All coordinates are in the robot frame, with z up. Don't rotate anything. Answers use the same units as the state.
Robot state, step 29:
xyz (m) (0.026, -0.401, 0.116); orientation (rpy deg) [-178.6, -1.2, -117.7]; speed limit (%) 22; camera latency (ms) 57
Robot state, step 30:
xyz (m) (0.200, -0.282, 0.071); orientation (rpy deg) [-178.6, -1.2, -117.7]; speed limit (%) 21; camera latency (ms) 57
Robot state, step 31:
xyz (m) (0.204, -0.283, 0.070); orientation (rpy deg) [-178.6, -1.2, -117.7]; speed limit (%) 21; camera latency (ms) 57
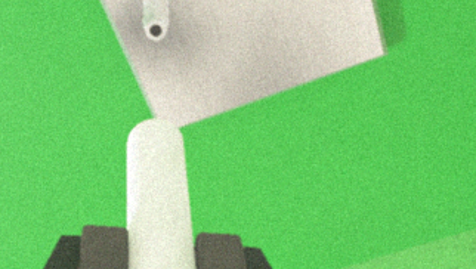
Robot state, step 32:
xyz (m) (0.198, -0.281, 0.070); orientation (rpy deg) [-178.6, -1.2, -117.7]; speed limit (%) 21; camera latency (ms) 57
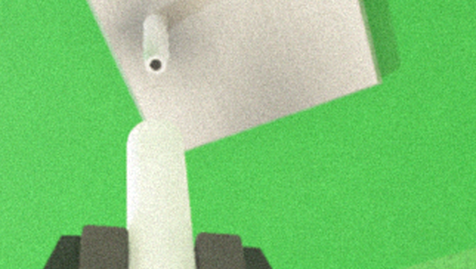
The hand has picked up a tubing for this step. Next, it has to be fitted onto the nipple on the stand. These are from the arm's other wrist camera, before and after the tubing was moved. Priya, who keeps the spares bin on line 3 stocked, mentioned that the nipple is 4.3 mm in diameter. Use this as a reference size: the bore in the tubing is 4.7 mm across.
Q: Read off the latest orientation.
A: [-178.6, -1.2, -117.7]
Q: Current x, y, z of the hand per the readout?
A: (0.198, -0.281, 0.070)
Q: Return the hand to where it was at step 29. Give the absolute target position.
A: (0.026, -0.401, 0.116)
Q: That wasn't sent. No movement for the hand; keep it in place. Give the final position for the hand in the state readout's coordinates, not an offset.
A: (0.198, -0.281, 0.070)
